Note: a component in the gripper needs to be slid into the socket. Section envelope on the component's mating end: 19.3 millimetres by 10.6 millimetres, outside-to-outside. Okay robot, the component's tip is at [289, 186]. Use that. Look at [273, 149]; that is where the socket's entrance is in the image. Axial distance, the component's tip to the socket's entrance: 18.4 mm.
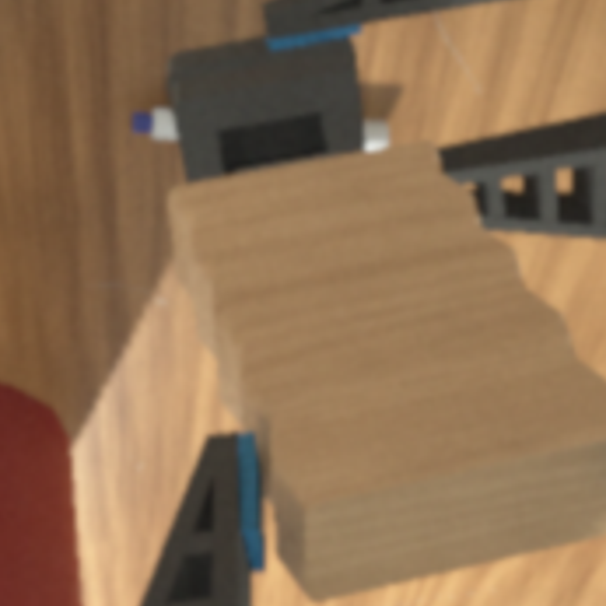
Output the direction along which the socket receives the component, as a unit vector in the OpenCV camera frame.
[-0.03, -0.61, 0.79]

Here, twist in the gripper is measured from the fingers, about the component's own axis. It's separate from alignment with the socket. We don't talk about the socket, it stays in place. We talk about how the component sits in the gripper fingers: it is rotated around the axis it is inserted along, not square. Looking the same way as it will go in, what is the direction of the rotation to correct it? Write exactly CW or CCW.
CCW

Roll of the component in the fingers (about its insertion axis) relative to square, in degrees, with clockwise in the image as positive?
6°

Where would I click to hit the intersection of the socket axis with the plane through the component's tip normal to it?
[280, 192]

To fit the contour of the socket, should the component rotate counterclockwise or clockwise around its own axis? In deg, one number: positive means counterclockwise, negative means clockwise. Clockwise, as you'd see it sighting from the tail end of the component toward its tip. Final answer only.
5

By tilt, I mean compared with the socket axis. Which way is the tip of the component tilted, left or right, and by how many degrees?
Left, 10 degrees

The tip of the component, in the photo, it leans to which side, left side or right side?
left

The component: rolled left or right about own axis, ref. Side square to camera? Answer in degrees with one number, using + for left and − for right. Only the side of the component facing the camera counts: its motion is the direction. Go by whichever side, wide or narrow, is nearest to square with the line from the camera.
-23

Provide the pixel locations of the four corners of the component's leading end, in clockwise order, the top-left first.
[236, 170], [339, 151], [339, 201], [240, 220]

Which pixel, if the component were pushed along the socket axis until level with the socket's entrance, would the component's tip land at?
[281, 144]

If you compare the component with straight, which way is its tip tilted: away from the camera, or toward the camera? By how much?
Toward the camera, 7 degrees
